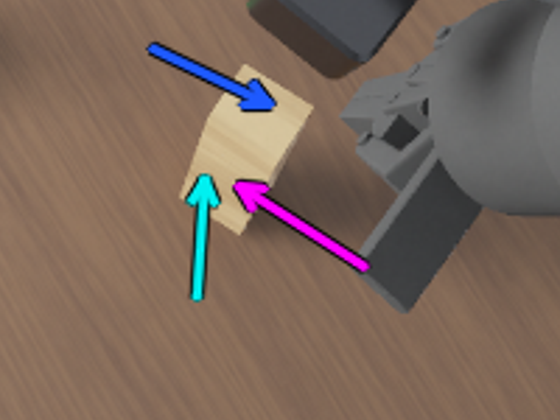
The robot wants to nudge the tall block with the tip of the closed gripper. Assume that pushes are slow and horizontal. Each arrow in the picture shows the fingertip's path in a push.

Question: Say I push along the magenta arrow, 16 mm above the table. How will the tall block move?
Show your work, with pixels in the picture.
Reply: The push goes from (364, 266) to (239, 186).
In the picture, it goes mostly left.
The center of mass is at (242, 155). Projected to the push's height, it's at (230, 180).
The push's line passes through the center of mass.
Pushing left, through the center of mass, slides it with almost no turn.
Answer: It slides along with almost no turn.
